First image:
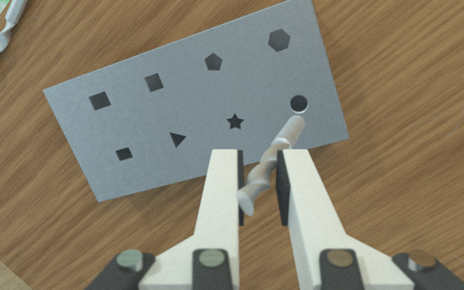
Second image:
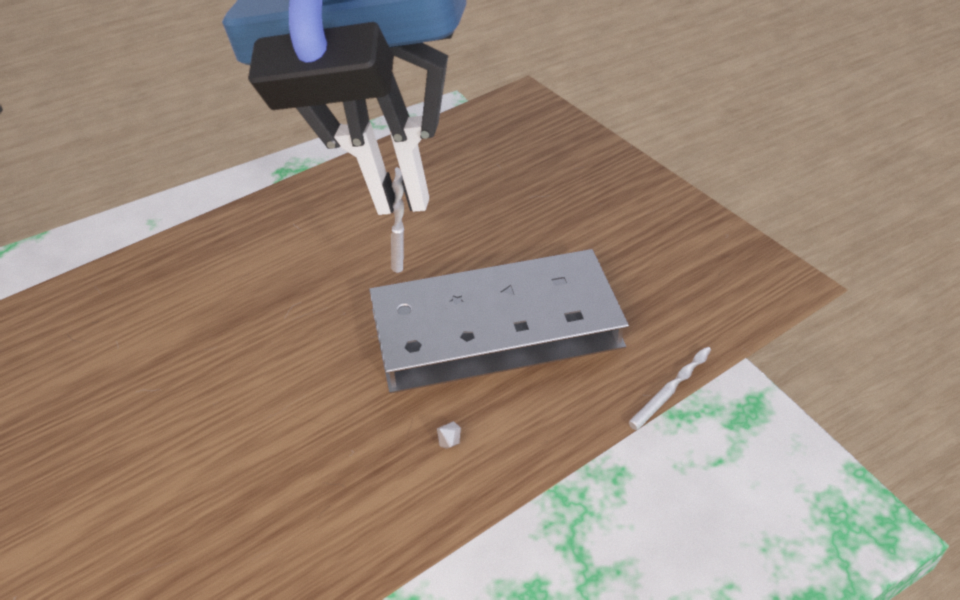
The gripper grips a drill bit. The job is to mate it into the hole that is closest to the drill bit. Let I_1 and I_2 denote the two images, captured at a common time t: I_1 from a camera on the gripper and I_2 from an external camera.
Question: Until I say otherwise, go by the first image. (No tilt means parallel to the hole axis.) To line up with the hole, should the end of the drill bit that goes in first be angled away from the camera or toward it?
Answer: toward
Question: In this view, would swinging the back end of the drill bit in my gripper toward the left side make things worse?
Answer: Yes
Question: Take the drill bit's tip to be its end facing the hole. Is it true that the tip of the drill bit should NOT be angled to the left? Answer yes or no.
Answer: no
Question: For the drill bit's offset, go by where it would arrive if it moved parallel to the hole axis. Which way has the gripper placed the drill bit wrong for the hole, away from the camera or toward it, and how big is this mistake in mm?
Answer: Toward the camera, 2.6 mm.
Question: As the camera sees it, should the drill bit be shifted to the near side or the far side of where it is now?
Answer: the far side
